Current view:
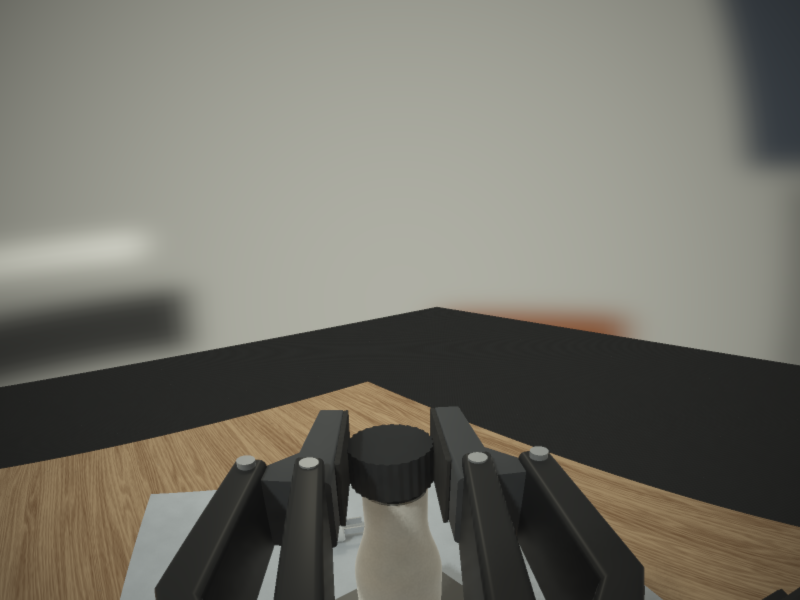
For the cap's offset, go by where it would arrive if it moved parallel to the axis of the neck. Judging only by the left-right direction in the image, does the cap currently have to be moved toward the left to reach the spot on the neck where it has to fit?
No
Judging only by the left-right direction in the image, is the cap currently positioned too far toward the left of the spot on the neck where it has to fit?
Yes
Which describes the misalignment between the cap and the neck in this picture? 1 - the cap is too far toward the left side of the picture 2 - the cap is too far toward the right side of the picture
1
